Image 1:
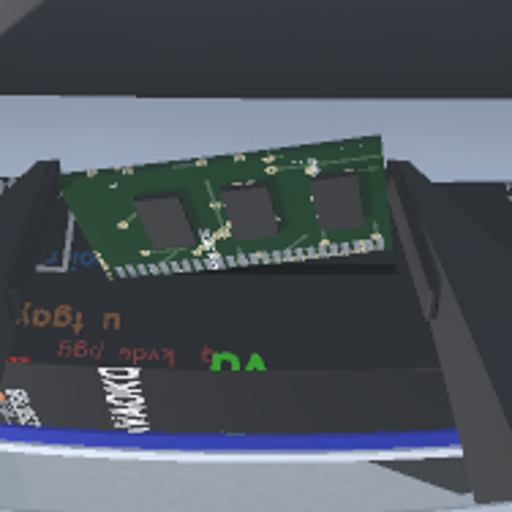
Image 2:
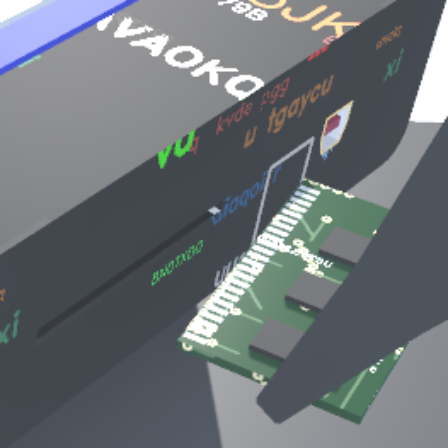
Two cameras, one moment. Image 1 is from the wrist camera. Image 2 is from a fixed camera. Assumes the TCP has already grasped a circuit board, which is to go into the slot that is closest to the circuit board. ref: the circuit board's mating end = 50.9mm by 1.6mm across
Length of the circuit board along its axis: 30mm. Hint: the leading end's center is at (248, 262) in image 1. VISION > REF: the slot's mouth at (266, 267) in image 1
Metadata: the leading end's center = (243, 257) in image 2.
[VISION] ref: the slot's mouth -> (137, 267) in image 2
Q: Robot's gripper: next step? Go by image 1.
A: Tilt the circuit board's back end 11 degrees right, pivoting on its leading end. Move the circuit board 3.5 mm right and 9.6 mm farther from the camera. Then slide it straight in.
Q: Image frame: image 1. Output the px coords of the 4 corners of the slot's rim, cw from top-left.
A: (136, 260), (395, 261), (396, 271), (135, 270)
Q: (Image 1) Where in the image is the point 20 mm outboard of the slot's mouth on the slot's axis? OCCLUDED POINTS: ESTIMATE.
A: (270, 209)
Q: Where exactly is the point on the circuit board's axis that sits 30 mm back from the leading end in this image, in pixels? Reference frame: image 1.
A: (213, 159)
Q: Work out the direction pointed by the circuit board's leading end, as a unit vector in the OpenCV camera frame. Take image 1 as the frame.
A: [0.19, 0.71, 0.68]
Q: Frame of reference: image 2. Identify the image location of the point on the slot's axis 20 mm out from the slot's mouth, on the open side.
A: (233, 322)
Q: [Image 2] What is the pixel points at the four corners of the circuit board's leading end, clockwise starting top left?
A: (302, 179), (300, 187), (176, 345), (178, 337)
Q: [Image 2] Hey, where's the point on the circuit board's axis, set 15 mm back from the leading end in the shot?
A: (329, 291)
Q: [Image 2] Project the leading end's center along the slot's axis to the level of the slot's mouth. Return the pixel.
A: (160, 212)
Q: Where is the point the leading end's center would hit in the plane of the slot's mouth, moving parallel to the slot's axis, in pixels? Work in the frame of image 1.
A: (246, 308)
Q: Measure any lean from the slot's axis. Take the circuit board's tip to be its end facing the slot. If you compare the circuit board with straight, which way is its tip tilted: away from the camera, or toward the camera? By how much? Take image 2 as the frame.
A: Toward the camera, 9 degrees
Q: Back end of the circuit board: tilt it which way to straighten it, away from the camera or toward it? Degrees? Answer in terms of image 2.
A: Toward the camera, 9°
